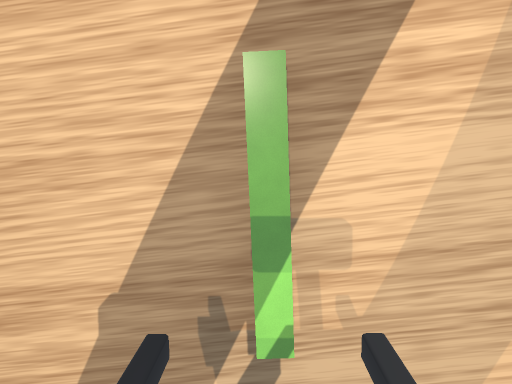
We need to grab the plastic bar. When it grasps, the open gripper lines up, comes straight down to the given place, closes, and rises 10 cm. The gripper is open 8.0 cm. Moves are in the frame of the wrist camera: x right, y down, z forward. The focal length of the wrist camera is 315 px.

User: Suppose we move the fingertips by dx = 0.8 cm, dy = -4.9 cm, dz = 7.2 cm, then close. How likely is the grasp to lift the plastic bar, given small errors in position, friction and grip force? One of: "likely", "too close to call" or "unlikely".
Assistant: too close to call

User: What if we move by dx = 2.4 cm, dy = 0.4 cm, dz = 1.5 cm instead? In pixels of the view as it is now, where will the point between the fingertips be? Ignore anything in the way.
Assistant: [314, 339]

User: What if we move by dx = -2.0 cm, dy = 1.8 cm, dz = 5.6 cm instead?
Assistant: [228, 330]

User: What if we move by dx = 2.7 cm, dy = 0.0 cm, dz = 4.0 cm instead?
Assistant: [312, 310]

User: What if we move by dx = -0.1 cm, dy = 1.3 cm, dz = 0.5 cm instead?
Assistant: [260, 370]
